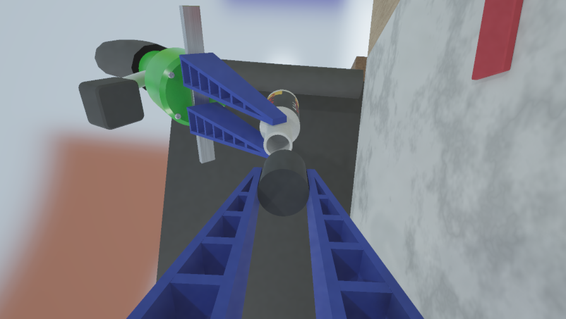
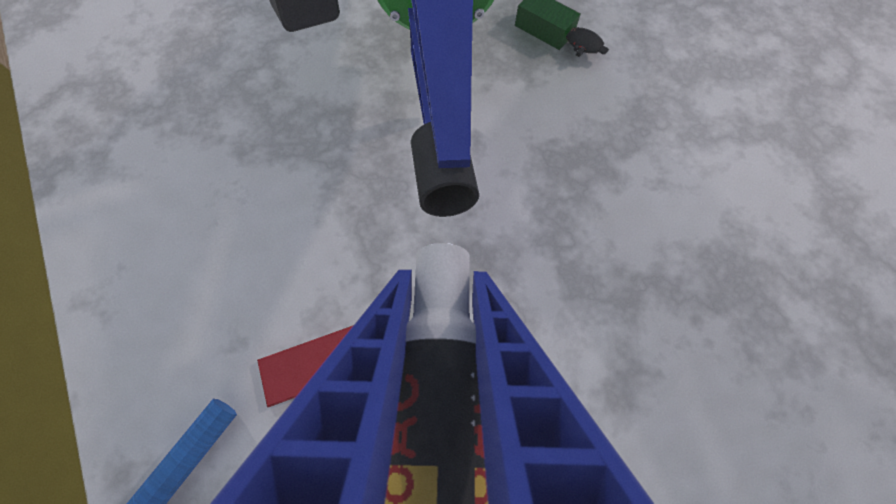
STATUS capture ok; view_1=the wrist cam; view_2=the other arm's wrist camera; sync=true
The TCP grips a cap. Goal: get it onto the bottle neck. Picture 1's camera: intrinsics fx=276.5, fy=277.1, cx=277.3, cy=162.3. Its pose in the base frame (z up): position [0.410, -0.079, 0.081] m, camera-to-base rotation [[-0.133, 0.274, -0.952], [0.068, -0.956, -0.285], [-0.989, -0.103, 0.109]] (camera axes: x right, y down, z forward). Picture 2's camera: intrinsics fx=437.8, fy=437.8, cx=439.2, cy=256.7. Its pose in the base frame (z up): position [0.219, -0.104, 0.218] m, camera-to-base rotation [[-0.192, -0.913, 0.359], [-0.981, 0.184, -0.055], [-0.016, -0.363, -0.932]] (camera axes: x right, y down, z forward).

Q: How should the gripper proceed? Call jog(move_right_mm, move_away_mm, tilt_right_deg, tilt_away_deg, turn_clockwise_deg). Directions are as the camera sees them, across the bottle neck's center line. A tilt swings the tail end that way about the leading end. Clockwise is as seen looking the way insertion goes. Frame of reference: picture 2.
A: jog(-1.7, -4.1, 10, 0, 0)

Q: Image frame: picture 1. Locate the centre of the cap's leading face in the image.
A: (284, 169)

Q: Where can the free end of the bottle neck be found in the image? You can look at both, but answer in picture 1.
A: (278, 145)

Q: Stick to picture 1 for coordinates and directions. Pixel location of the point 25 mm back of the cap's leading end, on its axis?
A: (283, 192)

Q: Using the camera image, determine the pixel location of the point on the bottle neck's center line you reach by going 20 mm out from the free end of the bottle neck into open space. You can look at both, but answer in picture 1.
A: (276, 163)

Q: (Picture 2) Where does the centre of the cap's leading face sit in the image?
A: (449, 200)

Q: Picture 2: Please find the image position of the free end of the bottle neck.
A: (442, 255)

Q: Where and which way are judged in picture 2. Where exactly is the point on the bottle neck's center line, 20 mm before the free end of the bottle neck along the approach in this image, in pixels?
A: (444, 199)

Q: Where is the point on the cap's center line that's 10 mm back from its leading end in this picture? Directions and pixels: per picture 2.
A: (445, 176)

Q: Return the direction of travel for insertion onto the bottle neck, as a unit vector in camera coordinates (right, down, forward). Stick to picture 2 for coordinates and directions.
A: [-0.03, 0.89, -0.46]

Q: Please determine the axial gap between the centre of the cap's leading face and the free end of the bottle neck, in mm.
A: 22 mm

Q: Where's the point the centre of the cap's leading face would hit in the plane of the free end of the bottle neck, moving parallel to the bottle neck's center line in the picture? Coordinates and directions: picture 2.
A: (448, 261)

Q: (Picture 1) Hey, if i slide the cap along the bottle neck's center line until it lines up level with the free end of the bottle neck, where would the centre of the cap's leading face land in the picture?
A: (285, 148)

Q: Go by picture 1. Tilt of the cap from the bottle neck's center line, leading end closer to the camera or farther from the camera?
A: farther

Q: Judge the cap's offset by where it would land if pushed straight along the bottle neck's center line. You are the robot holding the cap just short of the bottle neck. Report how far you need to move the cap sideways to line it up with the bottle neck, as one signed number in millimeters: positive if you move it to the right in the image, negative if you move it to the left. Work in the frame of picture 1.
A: -4 mm

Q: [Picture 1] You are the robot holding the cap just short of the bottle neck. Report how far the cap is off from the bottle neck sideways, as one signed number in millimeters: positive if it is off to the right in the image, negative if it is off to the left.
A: +4 mm
